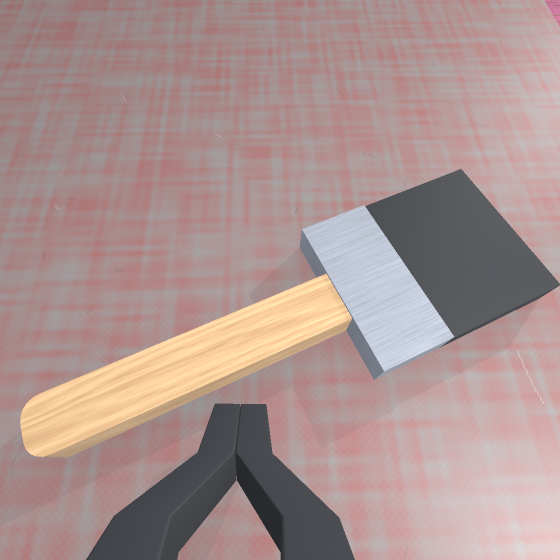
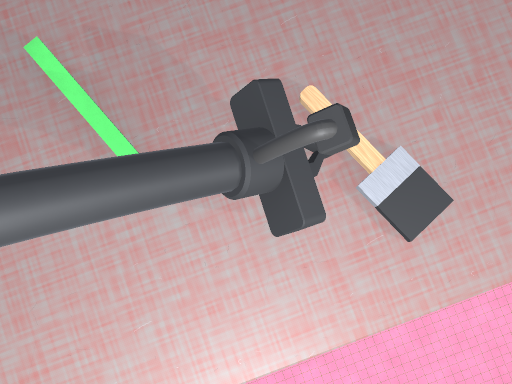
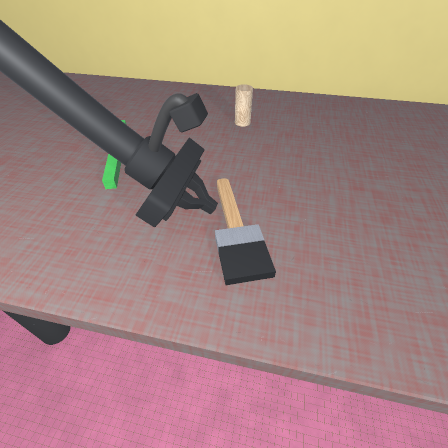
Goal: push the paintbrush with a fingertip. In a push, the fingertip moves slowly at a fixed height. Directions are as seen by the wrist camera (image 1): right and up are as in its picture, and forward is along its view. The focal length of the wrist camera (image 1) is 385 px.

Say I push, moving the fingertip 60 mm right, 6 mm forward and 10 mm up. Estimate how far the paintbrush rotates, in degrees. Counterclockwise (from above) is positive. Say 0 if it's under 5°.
0
